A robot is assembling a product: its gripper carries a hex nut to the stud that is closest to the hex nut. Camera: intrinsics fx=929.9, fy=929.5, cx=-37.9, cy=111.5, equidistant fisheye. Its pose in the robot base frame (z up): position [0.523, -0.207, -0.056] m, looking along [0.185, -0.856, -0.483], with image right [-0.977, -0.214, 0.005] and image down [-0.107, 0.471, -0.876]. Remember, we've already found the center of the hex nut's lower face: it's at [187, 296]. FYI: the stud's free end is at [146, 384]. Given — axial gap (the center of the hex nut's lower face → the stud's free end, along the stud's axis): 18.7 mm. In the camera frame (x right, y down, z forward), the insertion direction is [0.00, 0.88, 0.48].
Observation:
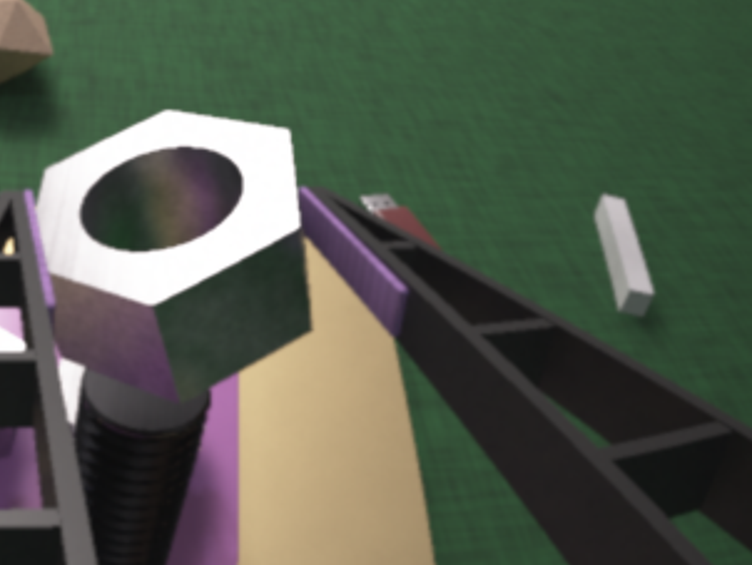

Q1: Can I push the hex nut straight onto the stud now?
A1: No. Tilt the hex nut's top 18 degrees to the right and 6 degrees further from the camera, pivoting on its bottom. Move the hex nut 3.3 mm to the left and 1.5 mm further from the camera. Then push it straight on.

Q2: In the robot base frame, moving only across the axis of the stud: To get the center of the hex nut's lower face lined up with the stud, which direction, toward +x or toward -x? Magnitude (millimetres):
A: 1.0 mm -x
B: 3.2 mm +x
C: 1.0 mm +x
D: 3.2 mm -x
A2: B

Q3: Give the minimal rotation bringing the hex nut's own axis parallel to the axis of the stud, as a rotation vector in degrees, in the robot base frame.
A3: [5, -19, 0]

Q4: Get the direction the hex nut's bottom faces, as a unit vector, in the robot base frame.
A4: [-0.32, -0.08, -0.94]

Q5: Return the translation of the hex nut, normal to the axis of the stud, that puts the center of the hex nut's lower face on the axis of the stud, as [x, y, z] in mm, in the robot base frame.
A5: [3.2, -1.8, 0.0]

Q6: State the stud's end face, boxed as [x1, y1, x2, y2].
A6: [84, 342, 207, 430]

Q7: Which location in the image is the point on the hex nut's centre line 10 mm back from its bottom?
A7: [172, 239]

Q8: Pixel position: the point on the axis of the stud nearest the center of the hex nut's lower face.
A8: [164, 284]

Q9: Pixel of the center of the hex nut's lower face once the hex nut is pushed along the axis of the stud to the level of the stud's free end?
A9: [167, 395]
